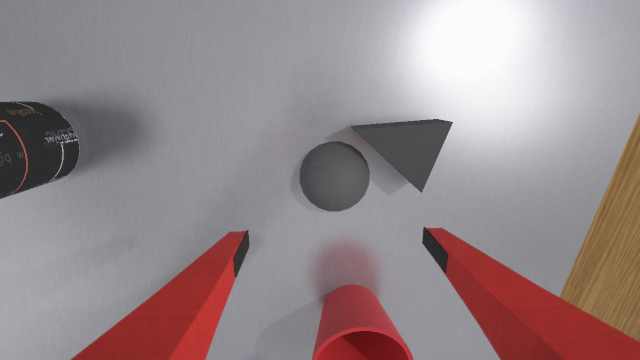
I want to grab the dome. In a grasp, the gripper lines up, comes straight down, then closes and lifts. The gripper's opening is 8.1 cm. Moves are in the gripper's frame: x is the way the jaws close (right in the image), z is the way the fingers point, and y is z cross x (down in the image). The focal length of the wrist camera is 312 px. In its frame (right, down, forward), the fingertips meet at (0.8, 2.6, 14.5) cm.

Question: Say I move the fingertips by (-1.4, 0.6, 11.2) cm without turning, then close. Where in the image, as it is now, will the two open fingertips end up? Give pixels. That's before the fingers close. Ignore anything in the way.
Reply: (259, 184) and (358, 182)

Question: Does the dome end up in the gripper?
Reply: No

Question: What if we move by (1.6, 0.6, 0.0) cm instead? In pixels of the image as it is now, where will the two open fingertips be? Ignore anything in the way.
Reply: (284, 250) and (455, 246)

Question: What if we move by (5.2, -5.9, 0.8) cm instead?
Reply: (361, 105) and (542, 103)

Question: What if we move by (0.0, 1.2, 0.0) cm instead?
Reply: (250, 262) and (420, 258)

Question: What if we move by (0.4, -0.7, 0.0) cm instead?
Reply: (257, 223) and (433, 220)
